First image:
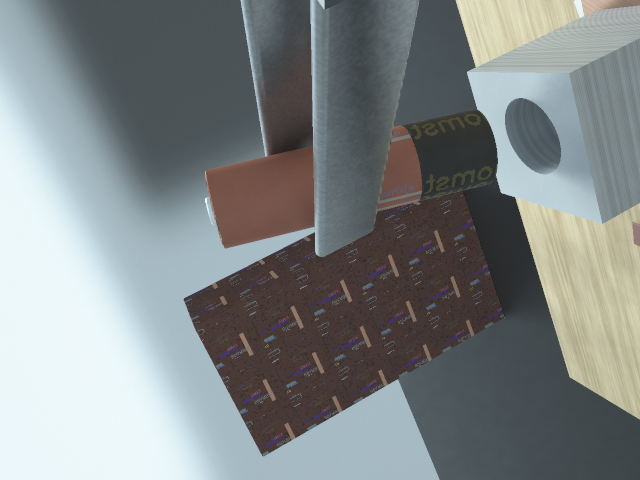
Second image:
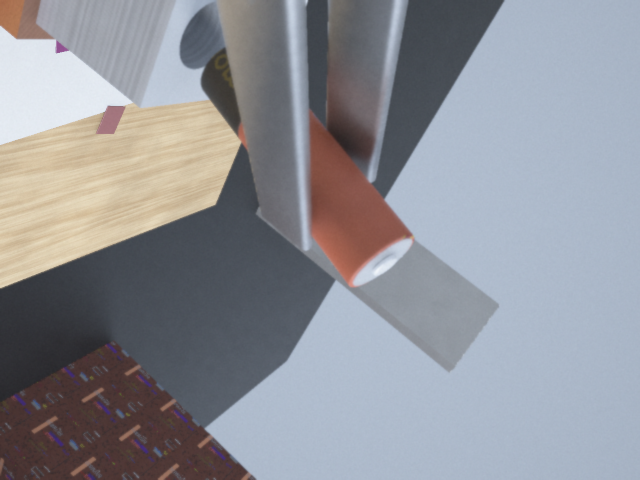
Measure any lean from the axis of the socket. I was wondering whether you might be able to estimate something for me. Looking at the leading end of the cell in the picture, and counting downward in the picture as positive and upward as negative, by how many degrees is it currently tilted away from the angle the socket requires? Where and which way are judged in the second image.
-13°

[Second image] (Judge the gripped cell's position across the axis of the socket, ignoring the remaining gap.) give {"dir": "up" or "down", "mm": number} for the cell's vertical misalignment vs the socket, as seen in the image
{"dir": "down", "mm": 3}

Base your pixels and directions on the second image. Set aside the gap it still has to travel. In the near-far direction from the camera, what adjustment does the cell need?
Move it farther from the camera.

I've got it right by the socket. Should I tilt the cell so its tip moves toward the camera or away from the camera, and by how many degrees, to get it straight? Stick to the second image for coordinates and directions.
Tip toward the camera, 6°

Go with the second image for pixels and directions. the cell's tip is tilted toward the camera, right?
no

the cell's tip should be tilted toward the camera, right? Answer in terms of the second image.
yes
